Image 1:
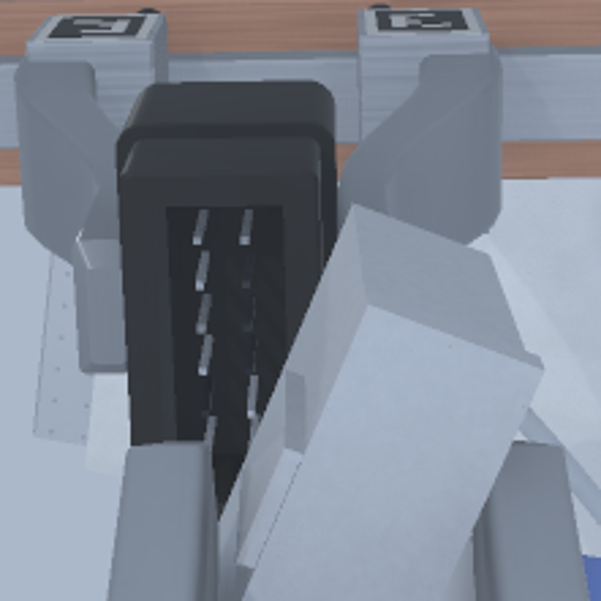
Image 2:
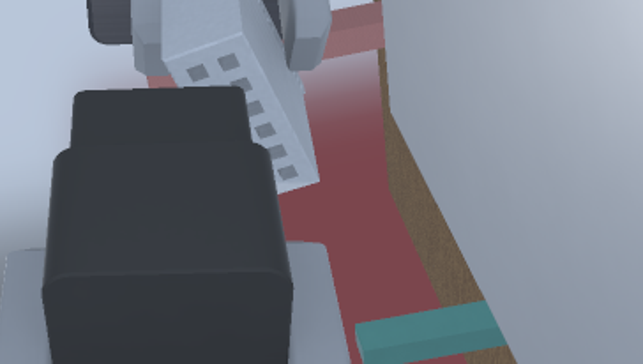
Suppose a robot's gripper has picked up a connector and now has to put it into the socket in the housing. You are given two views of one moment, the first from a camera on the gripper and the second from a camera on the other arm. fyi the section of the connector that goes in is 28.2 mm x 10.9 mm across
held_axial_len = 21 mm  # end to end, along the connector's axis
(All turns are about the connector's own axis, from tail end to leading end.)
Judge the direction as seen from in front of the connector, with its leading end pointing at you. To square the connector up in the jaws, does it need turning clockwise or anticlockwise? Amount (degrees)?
Clockwise, 22.8°
